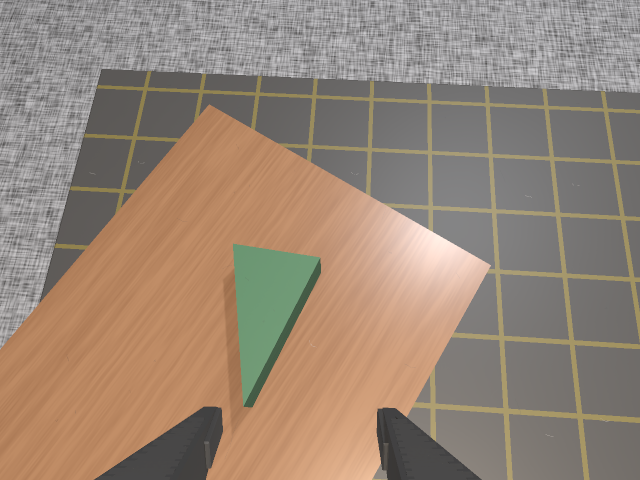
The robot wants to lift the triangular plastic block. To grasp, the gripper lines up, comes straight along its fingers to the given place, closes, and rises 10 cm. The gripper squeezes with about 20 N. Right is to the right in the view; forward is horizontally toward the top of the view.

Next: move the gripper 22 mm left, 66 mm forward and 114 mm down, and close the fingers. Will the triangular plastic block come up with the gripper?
Yes

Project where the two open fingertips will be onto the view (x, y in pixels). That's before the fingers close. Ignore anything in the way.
[231, 304] and [319, 304]

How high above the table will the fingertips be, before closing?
16 mm
